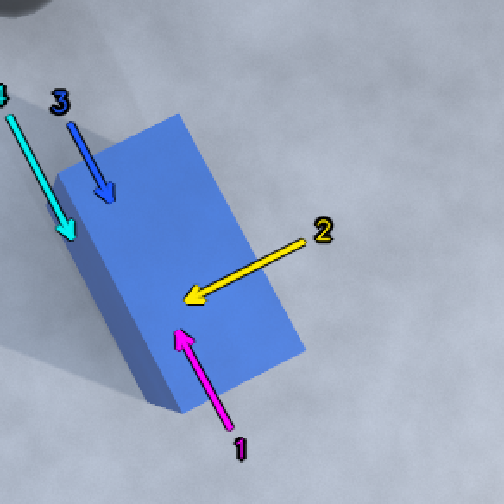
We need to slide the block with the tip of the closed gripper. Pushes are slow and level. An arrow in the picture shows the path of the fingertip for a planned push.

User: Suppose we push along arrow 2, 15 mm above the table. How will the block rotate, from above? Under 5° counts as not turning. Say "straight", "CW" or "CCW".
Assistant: CW
